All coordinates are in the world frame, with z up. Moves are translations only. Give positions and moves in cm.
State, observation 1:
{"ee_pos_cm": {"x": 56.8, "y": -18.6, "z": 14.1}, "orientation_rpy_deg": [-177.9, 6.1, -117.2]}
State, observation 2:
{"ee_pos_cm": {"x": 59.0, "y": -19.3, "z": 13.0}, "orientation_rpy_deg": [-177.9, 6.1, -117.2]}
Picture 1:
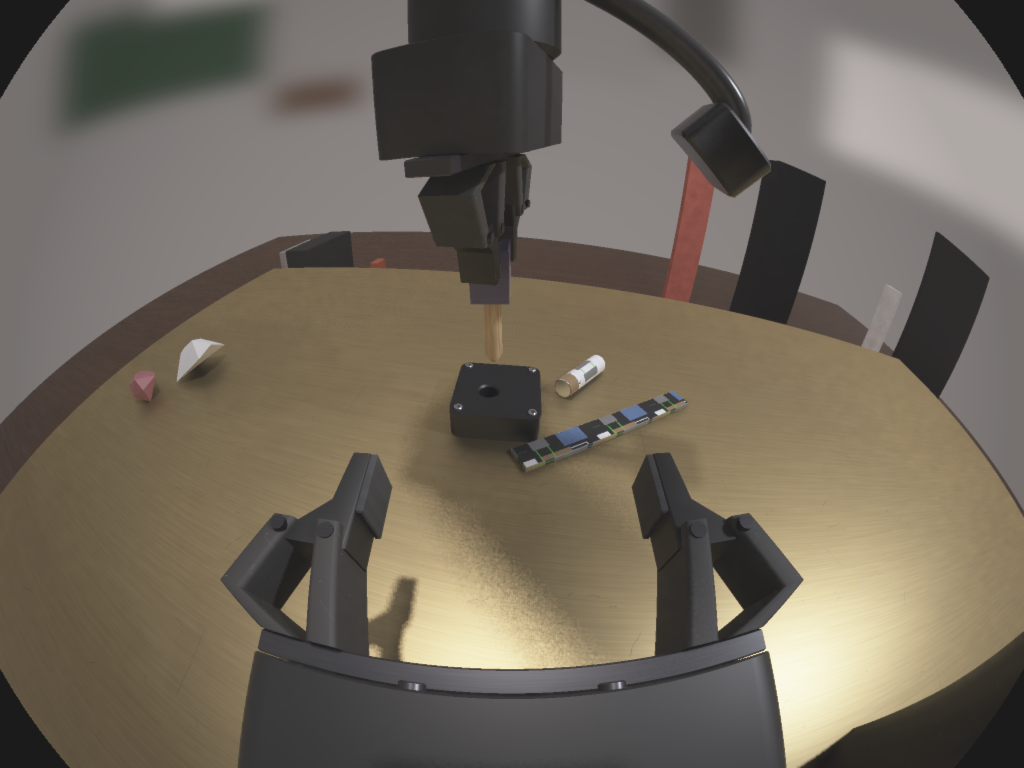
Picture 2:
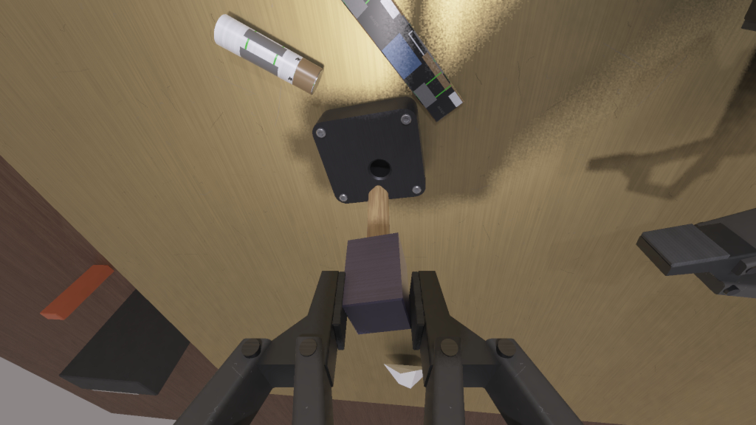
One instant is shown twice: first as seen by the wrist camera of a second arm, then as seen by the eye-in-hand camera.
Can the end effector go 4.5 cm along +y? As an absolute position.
{"x": 59.0, "y": -14.8, "z": 13.0}
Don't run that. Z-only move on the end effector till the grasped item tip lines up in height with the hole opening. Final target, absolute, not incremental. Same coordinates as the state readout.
{"x": 59.0, "y": -19.3, "z": 10.6}
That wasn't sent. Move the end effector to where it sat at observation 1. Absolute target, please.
{"x": 56.8, "y": -18.6, "z": 14.1}
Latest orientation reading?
[-177.9, 6.1, -117.2]
